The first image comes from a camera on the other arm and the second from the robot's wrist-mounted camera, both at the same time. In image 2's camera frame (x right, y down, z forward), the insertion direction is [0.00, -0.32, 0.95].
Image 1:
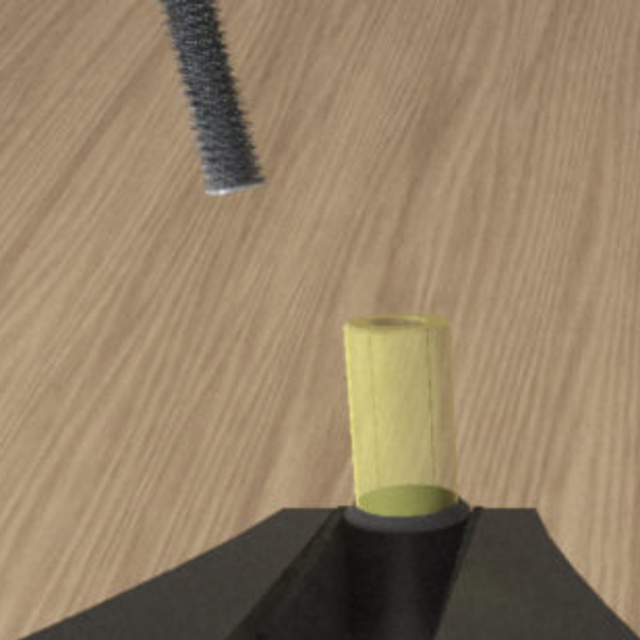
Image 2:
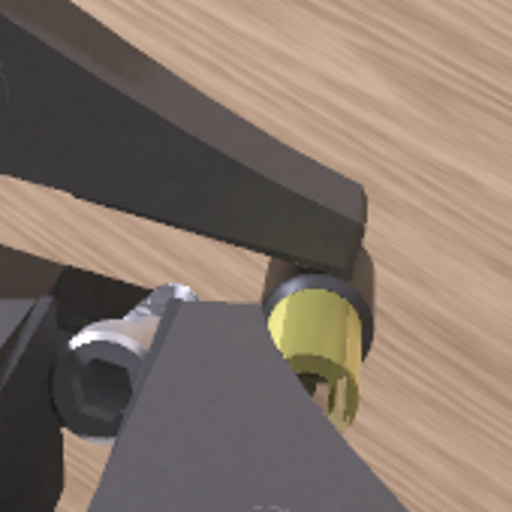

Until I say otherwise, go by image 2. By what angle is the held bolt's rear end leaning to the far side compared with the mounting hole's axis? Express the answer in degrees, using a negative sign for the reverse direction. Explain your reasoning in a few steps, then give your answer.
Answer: Leading end at [174, 311]
30 mm back along its center line: [112, 378]
If it were straight, that would be at [130, 433]
The difference has a component of 48.2 px to the near side
At about 11.11 px/mm, that's 48.2 / 11.11 = 4.3 mm
Its rear end leans asin(4.3 / 30) = 8° that way, so its leading end points to the far side
Answer: -8

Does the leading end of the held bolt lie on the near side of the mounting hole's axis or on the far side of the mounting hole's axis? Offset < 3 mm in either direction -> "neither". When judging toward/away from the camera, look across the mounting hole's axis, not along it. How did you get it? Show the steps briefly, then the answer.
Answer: Image 2: leading end at [174, 311], mounting hole at [306, 399]
Image 1: leading end at [237, 189], mounting hole at [397, 321]
Let g be the gap along the axis, d the offset away from image 2's camera, and s the offset to the right in image 2
s ≈ -15.6 mm
In image 2 it looks -7.2 mm out along the axis: 0.39 g + 0.92 d + 0.1 s = -7.2
In image 1 it looks 12.6 mm out along the axis: 0.99 g - 0.02 d + 0.17 s = 12.6
Solving: g = 15.2 mm, d = -12.6 mm
Answer: Near side

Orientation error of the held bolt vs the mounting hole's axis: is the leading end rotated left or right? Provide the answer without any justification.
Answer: Right

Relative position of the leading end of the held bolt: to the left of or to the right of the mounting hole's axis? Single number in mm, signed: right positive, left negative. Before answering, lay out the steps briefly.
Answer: Leading end at [174, 311], mounting hole at [306, 399]
Gap along the axis ≈ 15.2 mm
Pushed straight in, it lands at [191, 263]
Its miss has a component of 142.3 px left
Scale that way ≈ 9.14 px/mm
Offset = 142.3 / 9.14 = 15.6 mm
Answer: -15.6
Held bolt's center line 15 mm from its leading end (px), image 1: [192, 16]
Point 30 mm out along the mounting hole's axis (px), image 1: [381, 30]
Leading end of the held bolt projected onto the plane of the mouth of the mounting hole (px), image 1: [252, 350]

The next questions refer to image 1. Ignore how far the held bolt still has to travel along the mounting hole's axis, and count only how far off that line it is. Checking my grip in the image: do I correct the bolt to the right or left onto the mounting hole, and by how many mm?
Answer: Right, 14.9 mm

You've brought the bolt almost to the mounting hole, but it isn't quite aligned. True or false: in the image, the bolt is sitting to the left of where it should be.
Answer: True
